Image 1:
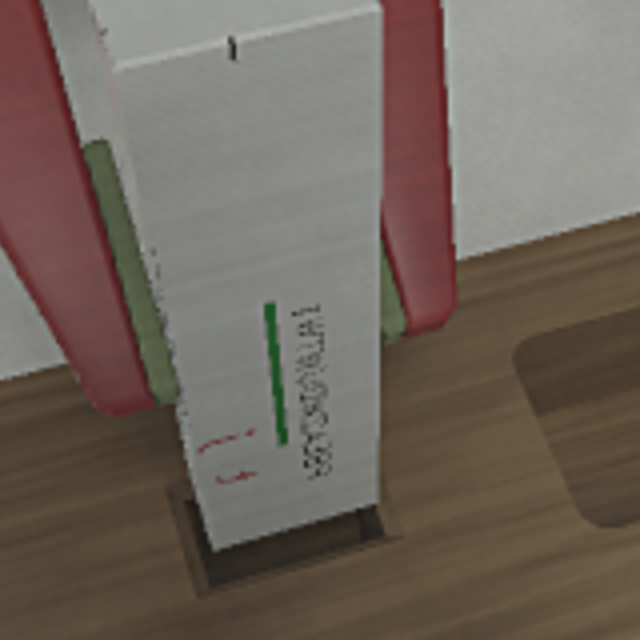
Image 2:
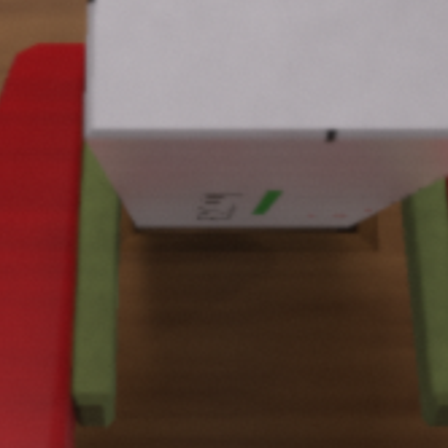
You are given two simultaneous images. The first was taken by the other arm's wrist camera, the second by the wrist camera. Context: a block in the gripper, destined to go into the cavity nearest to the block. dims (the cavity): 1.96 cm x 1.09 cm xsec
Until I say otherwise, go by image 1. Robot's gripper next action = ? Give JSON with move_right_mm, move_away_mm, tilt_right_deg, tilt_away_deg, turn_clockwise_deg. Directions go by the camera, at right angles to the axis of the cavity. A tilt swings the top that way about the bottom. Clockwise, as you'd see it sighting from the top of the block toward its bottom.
{"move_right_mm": -0.3, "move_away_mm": -0.6, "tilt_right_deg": 0, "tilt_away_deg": 0, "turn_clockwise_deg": 0}
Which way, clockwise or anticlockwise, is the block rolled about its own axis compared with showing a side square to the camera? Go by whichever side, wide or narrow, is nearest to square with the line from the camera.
anticlockwise
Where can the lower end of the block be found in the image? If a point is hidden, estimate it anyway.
x=284, y=490
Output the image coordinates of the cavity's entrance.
x=283, y=511
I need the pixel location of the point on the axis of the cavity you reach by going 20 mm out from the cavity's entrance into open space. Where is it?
x=273, y=416
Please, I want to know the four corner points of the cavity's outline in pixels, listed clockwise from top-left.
x=182, y=494, x=355, y=445, x=386, y=529, x=208, y=582
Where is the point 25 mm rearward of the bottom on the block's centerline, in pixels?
x=270, y=362
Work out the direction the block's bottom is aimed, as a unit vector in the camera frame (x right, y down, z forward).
[-0.02, 0.52, 0.85]
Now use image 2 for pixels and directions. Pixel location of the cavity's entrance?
x=245, y=167
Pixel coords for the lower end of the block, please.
x=242, y=170
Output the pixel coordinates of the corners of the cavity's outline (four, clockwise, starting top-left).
x=134, y=104, x=354, y=104, x=359, y=232, x=132, y=232
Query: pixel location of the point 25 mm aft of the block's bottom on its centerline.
x=254, y=139
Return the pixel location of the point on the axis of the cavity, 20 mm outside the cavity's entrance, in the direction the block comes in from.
x=254, y=143
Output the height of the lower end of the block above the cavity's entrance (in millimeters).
4
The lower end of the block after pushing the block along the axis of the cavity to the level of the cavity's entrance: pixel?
x=240, y=174
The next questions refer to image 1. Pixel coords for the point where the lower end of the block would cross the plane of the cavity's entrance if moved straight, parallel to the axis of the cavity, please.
x=285, y=506
